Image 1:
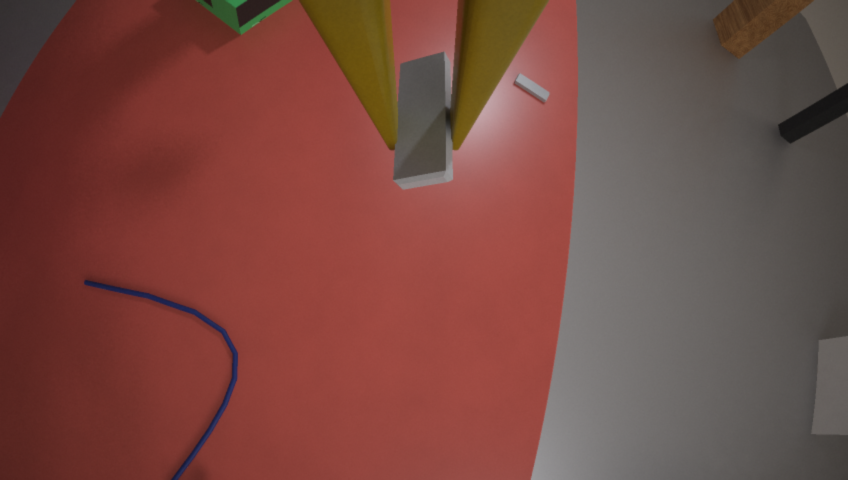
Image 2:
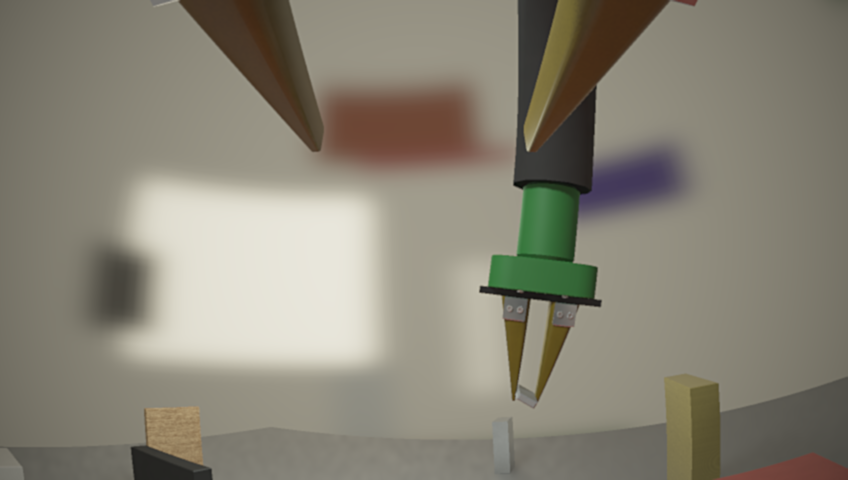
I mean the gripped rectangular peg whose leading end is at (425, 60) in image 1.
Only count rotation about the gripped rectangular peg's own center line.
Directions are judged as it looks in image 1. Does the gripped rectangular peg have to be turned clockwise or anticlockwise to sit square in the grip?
Clockwise
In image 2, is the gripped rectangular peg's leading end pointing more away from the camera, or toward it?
Toward
